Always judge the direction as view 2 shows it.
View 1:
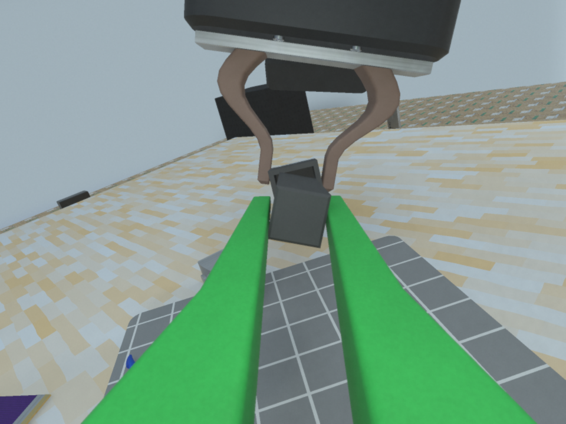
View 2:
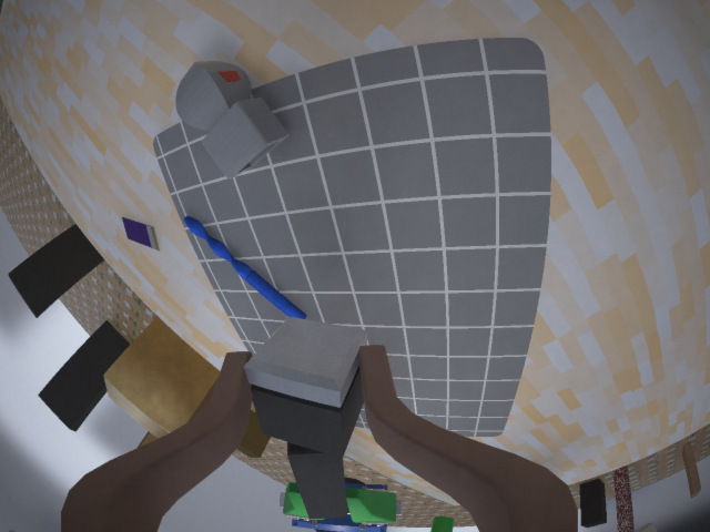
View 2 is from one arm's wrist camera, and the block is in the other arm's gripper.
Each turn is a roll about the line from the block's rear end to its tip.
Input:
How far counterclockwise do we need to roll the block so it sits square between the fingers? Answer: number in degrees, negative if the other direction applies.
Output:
-11.1
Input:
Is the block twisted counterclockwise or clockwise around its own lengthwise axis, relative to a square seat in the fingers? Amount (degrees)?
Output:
Counterclockwise, 11.1 degrees
